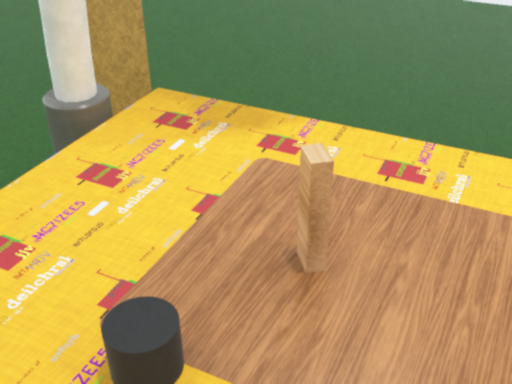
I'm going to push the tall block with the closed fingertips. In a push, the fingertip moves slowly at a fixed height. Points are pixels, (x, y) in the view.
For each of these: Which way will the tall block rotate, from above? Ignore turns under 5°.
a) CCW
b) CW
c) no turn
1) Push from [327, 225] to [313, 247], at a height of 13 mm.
a
